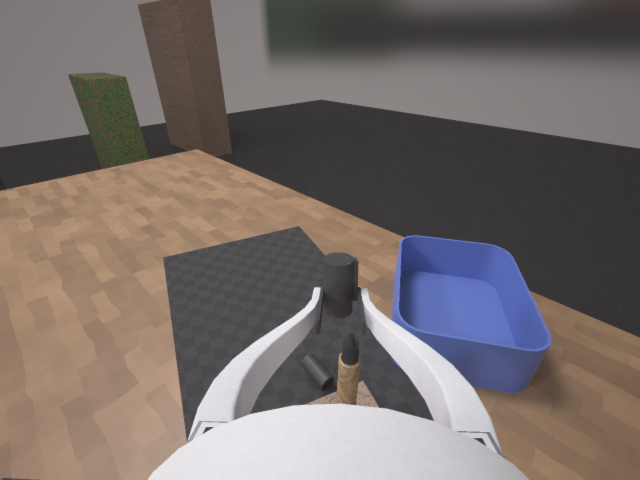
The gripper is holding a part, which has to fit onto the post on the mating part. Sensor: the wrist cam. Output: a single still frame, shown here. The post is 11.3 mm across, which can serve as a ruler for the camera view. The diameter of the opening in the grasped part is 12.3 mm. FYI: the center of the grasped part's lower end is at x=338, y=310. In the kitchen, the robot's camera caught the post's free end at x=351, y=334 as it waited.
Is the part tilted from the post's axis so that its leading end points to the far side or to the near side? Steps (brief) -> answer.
Leading end at x=338, y=310
30 mm back along its center line: x=338, y=263
If it were straight, that would be at x=340, y=268
The difference has a component of 4.5 px to the far side
At about 1.12 px/mm, that's 4.5 / 1.12 = 4.0 mm
Its rear end leans asin(4.0 / 30) = 8° that way, so its leading end points to the near side
So: Near side

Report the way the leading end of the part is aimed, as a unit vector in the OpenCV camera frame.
[0.02, 0.91, 0.40]

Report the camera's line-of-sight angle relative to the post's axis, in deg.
42

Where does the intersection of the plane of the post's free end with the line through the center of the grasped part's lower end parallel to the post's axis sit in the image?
x=337, y=334
